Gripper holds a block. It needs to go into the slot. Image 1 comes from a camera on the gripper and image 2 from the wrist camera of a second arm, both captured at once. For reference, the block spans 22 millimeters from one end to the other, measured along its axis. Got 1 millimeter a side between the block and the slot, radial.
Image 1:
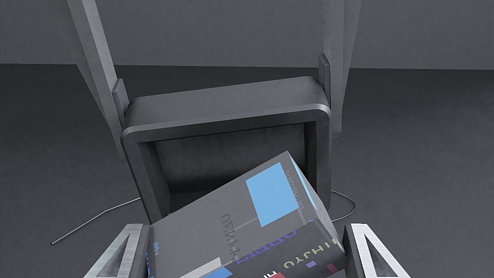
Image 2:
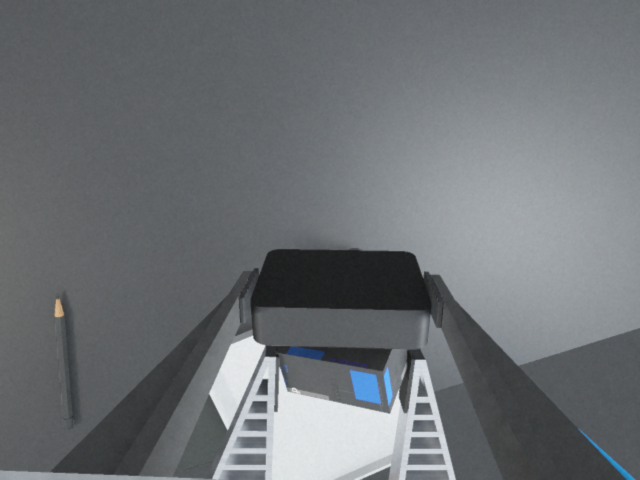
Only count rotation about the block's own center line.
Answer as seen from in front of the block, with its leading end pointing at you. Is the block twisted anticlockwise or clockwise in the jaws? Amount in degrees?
27 degrees clockwise
